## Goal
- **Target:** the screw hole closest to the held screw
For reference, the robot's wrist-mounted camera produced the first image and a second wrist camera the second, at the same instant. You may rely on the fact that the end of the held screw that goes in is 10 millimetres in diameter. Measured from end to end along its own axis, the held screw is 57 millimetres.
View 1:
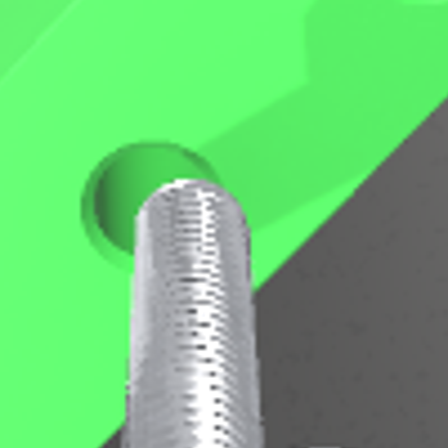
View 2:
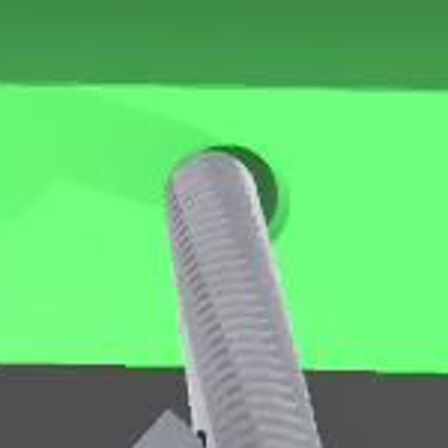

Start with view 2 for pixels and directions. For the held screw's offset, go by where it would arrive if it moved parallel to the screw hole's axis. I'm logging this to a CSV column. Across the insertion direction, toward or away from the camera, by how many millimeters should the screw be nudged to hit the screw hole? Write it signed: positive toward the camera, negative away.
-2.6
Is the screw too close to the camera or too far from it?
Too close
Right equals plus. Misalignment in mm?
-2.0 mm
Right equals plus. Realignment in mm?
2.0 mm
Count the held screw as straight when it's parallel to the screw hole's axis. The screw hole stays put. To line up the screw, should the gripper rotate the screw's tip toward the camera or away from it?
Rotate the tip 2° away from the camera.
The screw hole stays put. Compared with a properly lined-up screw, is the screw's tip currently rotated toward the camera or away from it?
The tip is rotated 2° toward the camera.
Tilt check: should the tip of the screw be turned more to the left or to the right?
right
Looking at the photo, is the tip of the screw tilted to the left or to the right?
To the left.
